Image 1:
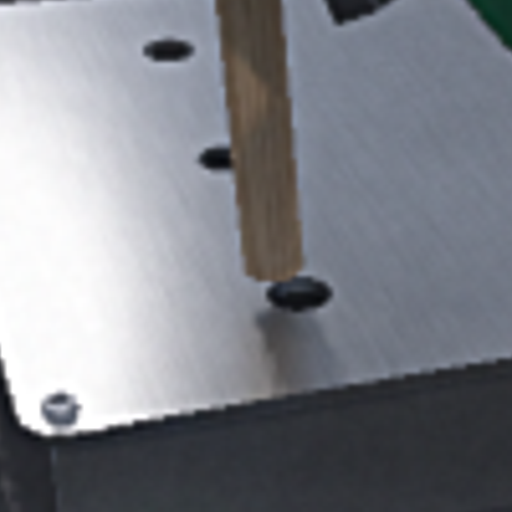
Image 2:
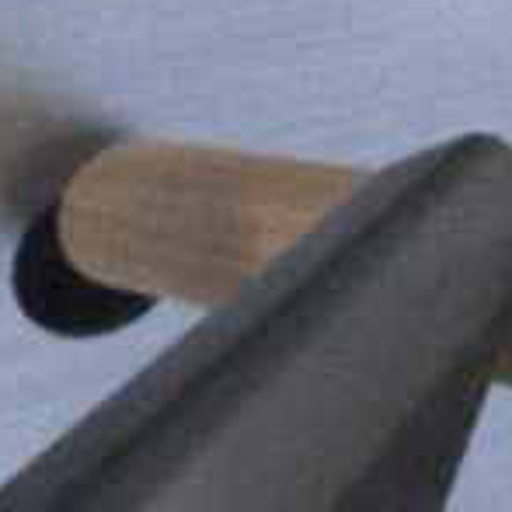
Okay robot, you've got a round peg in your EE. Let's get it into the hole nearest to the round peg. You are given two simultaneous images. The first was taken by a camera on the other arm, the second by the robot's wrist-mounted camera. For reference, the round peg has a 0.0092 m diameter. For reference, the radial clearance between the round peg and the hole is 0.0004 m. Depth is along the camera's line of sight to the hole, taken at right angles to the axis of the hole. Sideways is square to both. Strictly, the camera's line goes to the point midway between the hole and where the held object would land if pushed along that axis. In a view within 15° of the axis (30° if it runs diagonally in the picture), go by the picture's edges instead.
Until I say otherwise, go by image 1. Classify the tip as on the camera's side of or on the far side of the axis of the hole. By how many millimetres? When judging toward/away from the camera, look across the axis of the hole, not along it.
0 mm
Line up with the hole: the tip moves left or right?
right
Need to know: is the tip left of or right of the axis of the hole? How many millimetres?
left, 4 mm
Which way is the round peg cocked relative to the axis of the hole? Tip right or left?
right
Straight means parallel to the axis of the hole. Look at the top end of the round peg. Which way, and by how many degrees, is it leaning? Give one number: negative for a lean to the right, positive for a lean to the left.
+3°
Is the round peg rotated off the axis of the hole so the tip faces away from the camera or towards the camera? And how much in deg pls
0°
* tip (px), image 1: [273, 266]
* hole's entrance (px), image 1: [299, 293]
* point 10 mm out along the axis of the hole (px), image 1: [298, 236]
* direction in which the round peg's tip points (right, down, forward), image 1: [0.03, 0.79, 0.61]
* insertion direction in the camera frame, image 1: [-0.03, 0.79, 0.61]
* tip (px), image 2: [139, 211]
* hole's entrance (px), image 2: [99, 259]
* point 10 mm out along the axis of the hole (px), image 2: [160, 284]
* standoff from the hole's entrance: 5 mm
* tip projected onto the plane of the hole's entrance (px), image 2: [109, 200]
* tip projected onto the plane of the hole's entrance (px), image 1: [274, 294]
